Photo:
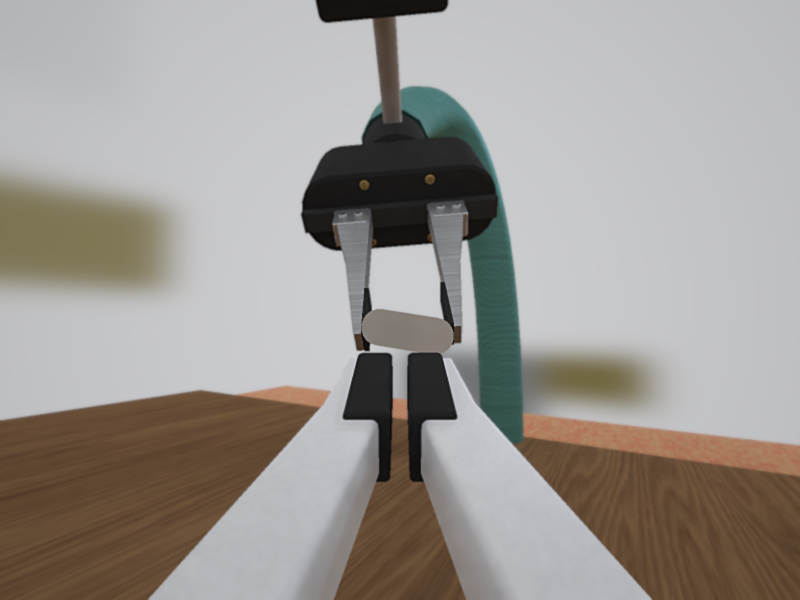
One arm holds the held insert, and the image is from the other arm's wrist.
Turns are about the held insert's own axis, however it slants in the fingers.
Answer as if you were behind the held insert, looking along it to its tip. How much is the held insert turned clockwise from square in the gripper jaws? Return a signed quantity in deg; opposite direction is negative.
-13
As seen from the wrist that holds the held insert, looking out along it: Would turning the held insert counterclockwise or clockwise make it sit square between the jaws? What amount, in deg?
13 degrees clockwise
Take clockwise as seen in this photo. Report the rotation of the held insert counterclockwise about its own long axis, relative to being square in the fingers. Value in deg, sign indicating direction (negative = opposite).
-13
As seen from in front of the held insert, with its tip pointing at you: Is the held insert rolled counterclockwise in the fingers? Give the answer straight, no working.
no
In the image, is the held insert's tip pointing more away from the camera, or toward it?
toward
